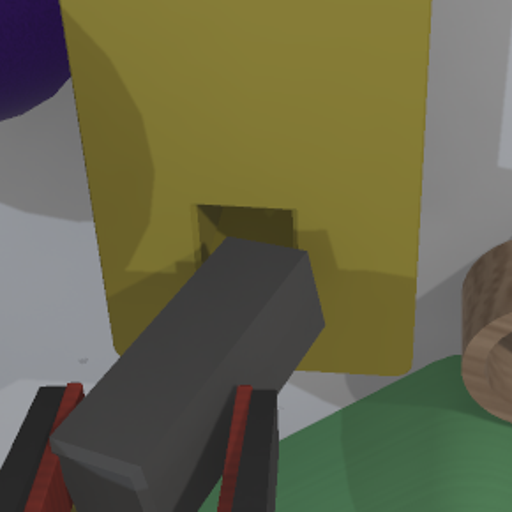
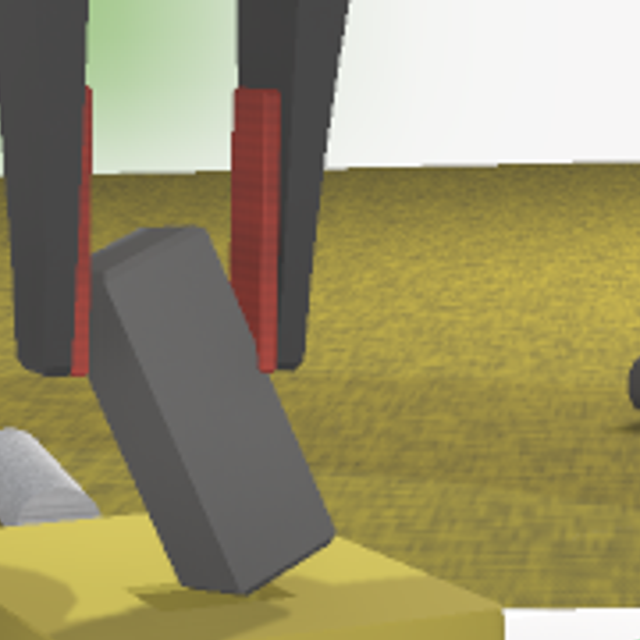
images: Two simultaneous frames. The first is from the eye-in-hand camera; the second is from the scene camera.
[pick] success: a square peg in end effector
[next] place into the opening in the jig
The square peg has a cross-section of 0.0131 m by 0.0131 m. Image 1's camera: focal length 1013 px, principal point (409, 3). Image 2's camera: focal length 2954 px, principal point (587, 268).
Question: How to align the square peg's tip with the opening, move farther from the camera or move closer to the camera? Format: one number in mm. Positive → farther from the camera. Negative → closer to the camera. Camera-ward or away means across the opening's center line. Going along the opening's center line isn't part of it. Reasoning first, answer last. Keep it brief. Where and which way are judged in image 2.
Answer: Image 2: leading end at (261, 567), opening at (208, 592)
Image 1: leading end at (279, 276), opening at (245, 246)
Let g be the gap along the axis, d the offset away from image 2's camera, and s the offset to the right in image 2
s ≈ 5.8 mm
In image 2 it looks 2.4 mm out along the axis: 0.98 g + 0.19 d = 2.4
In image 1 it looks 2.8 mm out along the axis: 0.7 g - 0.71 d + 0.07 s = 2.8
Solving: g = 2.6 mm, d = -0.8 mm
=> 0.8
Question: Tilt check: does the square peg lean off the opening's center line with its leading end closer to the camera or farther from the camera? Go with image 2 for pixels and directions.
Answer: farther
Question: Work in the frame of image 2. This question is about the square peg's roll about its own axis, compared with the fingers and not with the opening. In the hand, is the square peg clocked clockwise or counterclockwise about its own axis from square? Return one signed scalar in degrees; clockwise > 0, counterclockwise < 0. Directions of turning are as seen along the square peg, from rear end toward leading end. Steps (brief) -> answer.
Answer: Across its leading end, its midline runs from (220, 592) to (301, 542)
Square in the fingers, that would run from (216, 591) to (306, 543)
So it's rolled about 12° counterclockwise
=> -12
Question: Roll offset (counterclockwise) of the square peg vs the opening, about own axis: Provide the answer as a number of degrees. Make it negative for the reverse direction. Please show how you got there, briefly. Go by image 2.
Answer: Across its leading end, its midline runs from (220, 592) to (301, 542)
Matched to the opening, that would run from (216, 591) to (306, 543)
So it's rolled about 12° counterclockwise
=> 12
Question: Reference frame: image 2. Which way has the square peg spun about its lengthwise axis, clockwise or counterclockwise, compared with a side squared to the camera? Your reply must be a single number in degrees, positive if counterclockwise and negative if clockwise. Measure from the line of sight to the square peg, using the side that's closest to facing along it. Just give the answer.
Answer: 26
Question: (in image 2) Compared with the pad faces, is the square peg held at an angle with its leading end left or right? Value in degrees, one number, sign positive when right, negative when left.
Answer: 25
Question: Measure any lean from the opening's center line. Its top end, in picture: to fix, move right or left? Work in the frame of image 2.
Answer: right
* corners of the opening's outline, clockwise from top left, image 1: (195, 208), (291, 213), (293, 284), (201, 278)
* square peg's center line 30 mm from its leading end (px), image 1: (147, 445)
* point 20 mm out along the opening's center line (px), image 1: (216, 360)
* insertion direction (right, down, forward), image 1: [0.04, -0.50, 0.87]
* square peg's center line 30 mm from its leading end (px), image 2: (151, 315)
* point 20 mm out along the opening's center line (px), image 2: (201, 407)
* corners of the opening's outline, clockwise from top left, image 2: (129, 588), (246, 575), (288, 596), (167, 610)
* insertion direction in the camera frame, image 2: [0.02, 1.00, 0.09]
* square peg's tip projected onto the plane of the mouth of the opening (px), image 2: (262, 591)
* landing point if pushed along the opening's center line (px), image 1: (282, 262)
